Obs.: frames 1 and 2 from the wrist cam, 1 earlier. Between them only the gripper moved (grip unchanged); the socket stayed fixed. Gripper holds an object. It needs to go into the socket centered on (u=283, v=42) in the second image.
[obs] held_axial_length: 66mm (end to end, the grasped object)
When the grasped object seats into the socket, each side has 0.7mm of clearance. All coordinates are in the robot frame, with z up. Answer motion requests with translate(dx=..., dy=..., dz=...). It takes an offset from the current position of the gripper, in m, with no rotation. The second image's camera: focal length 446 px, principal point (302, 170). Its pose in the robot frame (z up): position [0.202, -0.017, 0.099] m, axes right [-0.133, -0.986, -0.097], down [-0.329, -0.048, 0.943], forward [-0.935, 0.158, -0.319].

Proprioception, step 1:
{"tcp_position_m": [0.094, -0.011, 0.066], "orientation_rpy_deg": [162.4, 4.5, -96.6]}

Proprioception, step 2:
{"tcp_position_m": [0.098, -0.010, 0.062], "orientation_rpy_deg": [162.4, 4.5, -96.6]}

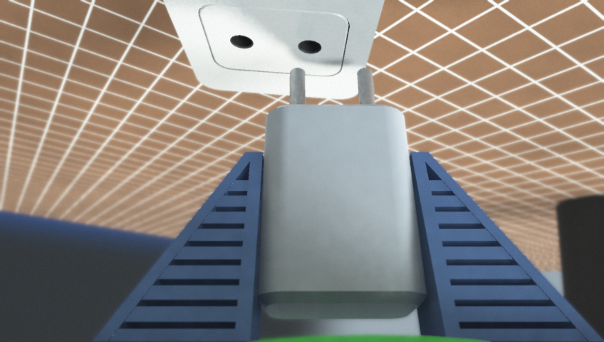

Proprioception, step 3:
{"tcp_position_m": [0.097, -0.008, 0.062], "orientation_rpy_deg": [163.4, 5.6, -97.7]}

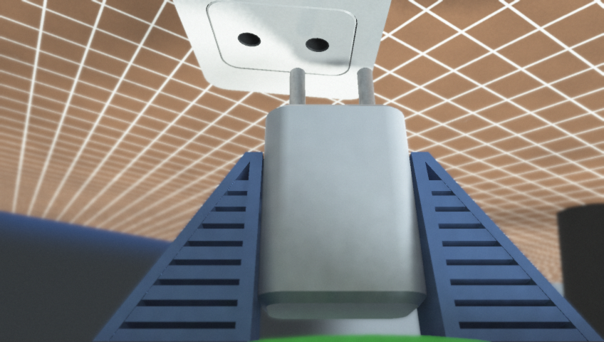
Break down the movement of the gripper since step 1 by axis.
[0.003, 0.003, -0.004]
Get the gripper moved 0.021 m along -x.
translate(dx=-0.021, dy=0.000, dz=0.000)
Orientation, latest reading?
[163.4, 5.6, -97.7]
